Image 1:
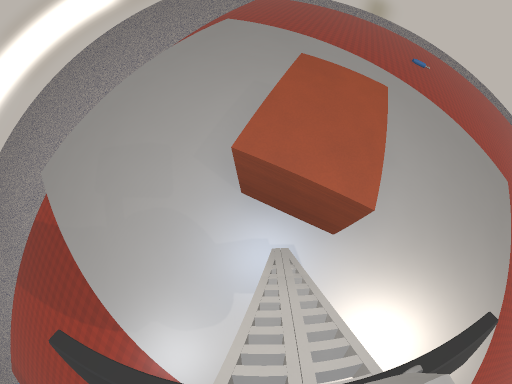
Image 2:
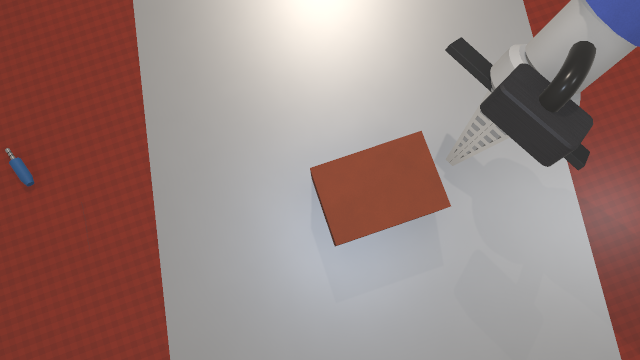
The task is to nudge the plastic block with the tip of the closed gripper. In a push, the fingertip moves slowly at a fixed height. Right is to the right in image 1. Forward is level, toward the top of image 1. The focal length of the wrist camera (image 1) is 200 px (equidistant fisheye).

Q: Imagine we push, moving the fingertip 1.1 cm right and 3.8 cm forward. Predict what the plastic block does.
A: It slides along with almost no turn.
